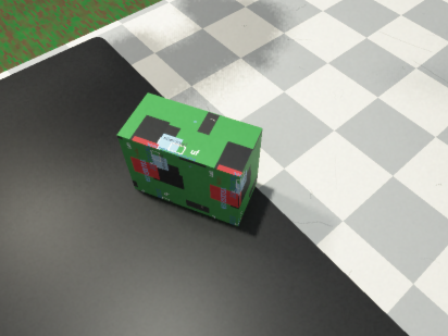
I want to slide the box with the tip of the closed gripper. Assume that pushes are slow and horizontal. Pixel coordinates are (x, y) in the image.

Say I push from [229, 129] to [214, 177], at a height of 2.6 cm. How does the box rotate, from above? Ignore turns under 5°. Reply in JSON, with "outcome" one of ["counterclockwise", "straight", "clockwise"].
{"outcome": "clockwise"}
